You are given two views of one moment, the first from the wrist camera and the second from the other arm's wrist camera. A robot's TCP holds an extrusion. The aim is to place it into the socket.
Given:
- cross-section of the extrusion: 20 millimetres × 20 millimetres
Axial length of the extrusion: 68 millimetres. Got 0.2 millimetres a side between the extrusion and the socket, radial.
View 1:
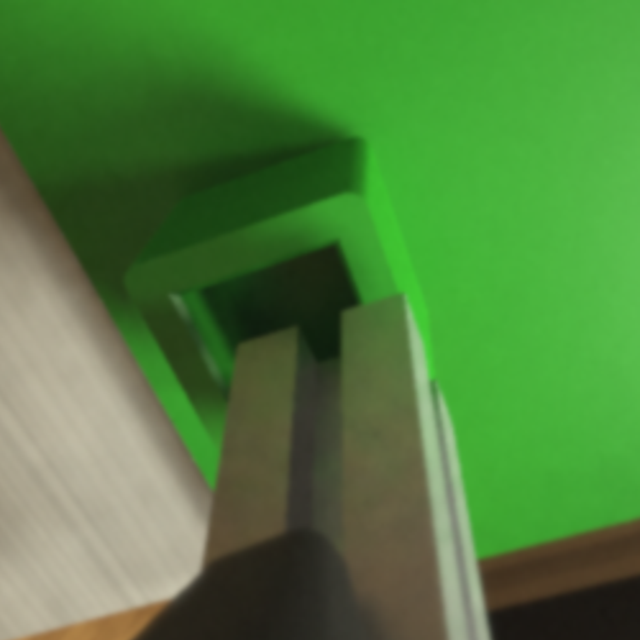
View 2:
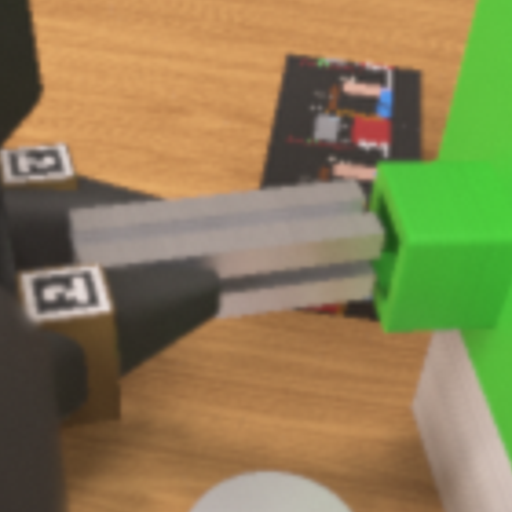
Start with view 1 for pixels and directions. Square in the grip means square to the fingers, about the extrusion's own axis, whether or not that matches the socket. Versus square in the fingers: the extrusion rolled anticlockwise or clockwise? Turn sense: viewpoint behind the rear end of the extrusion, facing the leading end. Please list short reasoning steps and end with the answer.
Across its leading end, its midline runs from (273, 408) to (429, 362)
Square in the fingers, that would run from (278, 415) to (426, 354)
So it's rolled about 7° clockwise
=> clockwise
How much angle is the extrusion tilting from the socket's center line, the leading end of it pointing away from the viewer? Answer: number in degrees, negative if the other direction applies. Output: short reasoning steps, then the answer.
If it were straight, the extrusion would be seen about 29° from end-on
It's seen about 36° from end-on
Its rear end leans 36 - 29 = 7° away from the viewer, so its leading end points toward the viewer
=> -7
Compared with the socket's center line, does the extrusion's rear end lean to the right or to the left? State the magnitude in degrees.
right, 4°
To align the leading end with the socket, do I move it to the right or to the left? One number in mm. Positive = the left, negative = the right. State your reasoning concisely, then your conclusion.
Leading end at (350, 385), socket at (288, 345)
Gap along the axis ≈ 7.0 mm
Pushed straight in, it lands at (352, 359)
Its miss has a component of 65.5 px to the right
Scale that way ≈ 7.91 px/mm
Offset = 65.5 / 7.91 = 8.3 mm
=> 8.3
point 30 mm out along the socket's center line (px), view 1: (255, 486)
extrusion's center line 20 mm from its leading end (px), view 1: (353, 502)
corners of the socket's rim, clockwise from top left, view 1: (178, 298), (334, 245), (390, 389), (248, 431)
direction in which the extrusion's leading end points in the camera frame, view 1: [-0.06, -0.66, 0.75]
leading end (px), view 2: (362, 238)
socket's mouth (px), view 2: (382, 248)
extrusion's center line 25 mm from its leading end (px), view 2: (261, 251)
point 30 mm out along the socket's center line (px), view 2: (262, 252)
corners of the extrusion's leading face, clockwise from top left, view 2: (355, 179), (384, 232), (370, 297), (343, 244)
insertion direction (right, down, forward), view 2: [0.99, -0.05, 0.12]
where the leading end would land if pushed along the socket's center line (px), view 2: (391, 237)
